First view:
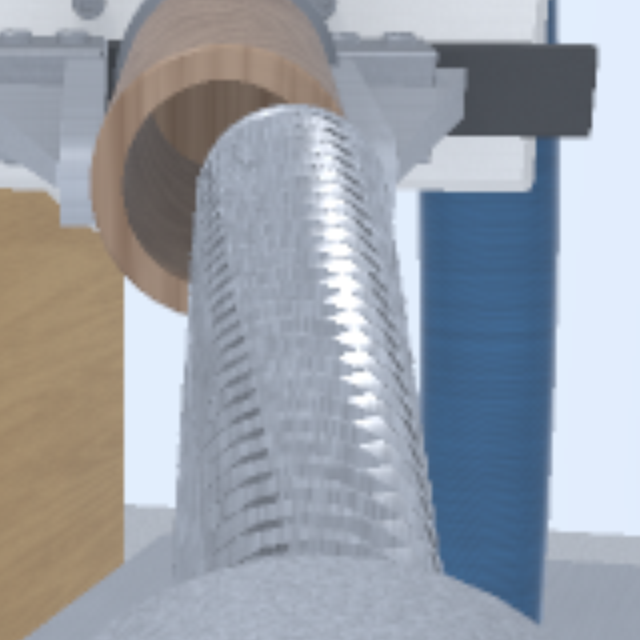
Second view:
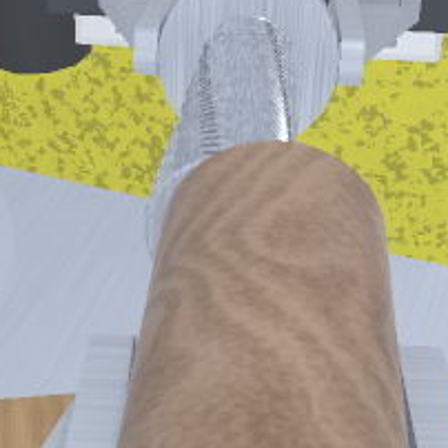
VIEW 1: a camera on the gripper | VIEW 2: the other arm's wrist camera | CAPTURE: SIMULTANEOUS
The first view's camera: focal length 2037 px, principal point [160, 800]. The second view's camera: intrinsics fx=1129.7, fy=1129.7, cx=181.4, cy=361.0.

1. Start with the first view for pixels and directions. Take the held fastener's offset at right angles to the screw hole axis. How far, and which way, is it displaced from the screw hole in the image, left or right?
7 mm right
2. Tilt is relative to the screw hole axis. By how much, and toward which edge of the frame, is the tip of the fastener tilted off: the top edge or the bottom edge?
11° toward the top edge
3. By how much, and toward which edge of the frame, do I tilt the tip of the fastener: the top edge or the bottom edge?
11° toward the bottom edge
